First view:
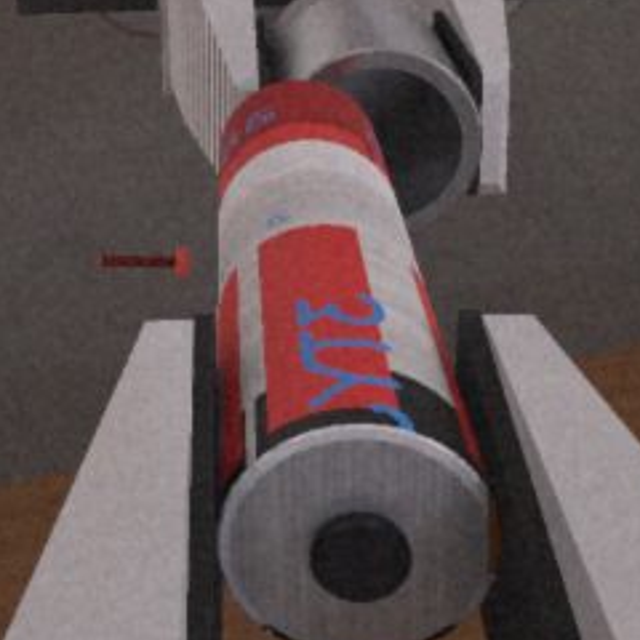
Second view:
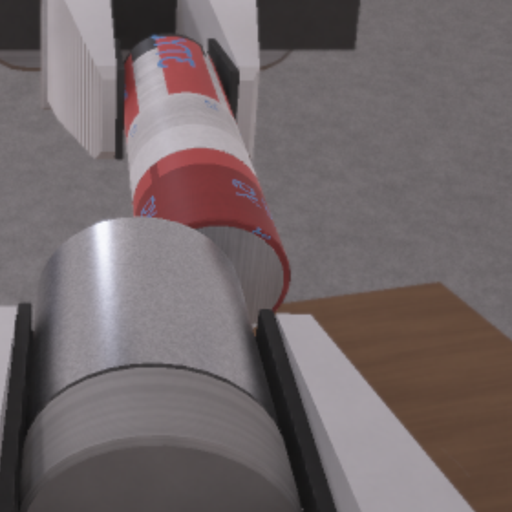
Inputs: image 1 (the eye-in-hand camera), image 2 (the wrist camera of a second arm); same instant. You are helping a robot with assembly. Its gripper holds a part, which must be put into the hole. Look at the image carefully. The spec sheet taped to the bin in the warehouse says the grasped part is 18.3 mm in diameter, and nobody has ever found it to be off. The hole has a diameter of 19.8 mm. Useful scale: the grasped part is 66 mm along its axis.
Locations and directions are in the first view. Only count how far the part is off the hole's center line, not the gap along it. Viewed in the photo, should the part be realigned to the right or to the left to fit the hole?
Right
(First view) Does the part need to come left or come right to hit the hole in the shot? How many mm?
Right, 9.3 mm
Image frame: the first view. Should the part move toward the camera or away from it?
away
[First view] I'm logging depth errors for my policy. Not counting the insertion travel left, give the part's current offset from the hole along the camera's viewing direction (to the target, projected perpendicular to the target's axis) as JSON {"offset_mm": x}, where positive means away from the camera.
{"offset_mm": -2.7}
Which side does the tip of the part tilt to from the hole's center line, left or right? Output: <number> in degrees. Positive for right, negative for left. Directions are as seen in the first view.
0
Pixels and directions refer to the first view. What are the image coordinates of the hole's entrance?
[378, 146]
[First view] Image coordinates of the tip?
[297, 152]
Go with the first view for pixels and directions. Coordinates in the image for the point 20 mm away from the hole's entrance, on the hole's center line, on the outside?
[402, 221]
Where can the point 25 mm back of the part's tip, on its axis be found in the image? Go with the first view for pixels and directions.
[313, 254]
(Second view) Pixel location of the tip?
[215, 282]
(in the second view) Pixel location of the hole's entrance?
[137, 300]
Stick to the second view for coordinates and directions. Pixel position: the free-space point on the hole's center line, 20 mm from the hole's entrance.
[129, 211]
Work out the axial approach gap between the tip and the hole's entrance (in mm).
3.0
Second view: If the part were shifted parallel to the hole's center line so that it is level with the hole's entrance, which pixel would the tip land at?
[218, 297]
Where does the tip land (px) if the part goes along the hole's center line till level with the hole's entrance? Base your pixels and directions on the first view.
[296, 142]
